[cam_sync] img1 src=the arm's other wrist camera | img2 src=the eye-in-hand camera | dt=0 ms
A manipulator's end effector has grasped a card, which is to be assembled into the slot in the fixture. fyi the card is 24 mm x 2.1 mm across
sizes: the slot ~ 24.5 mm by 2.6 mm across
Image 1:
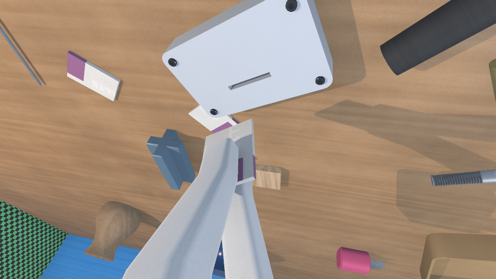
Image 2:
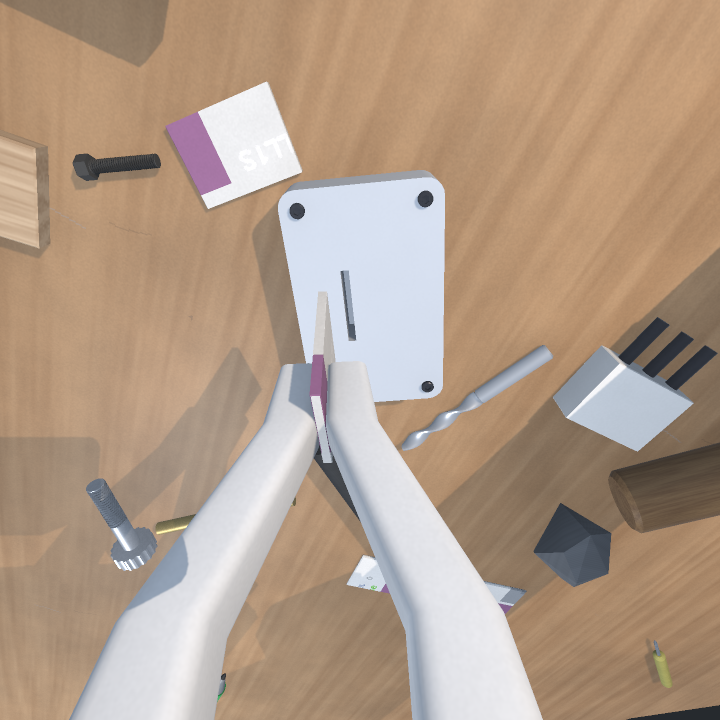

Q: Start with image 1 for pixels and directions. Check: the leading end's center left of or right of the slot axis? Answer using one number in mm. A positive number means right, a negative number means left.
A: -1.8

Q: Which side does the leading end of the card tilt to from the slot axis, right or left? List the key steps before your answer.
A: Leading end at [229, 129]
10 mm back along its center line: [228, 144]
If it were straight, that would be at [223, 146]
The difference has a component of 4.1 px right
At about 2.3 px/mm, that's 4.1 / 2.3 = 1.8 mm
Its tail end leans asin(1.8 / 10) = 10° that way, so its leading end points left
Answer: left

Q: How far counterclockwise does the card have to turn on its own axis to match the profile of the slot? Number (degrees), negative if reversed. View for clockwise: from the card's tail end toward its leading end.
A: +3

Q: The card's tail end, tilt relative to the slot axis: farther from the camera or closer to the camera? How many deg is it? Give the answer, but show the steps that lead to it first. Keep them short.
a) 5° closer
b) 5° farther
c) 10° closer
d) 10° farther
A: Leading end at [229, 129]
10 mm back along its center line: [228, 144]
If it were straight, that would be at [223, 146]
The difference has a component of 2.3 px closer to the camera
At about 1.31 px/mm, that's 2.3 / 1.31 = 1.8 mm
Its tail end leans asin(1.8 / 10) = 10° that way, so its leading end points farther from the camera
Answer: c

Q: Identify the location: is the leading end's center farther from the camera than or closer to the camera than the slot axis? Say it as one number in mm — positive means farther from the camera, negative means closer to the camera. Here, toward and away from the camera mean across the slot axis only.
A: +7.5
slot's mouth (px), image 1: [248, 81]
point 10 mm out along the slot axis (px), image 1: [244, 94]
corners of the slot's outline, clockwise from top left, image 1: [227, 86], [269, 72], [271, 76], [230, 90]
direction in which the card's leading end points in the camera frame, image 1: [-0.02, -0.72, 0.70]
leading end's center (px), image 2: [327, 328]
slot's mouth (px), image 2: [348, 307]
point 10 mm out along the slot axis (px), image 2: [347, 321]
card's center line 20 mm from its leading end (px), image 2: [324, 388]
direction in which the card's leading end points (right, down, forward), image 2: [-0.02, -0.72, 0.70]
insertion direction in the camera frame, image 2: [0.00, -0.52, 0.85]
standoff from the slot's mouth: 27.1 mm
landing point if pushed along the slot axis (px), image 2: [333, 289]
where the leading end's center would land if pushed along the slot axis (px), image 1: [241, 91]

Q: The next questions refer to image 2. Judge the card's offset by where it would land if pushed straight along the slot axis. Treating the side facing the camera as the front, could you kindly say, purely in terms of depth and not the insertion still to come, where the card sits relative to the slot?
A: In front of it

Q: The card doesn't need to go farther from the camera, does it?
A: Yes, it does.
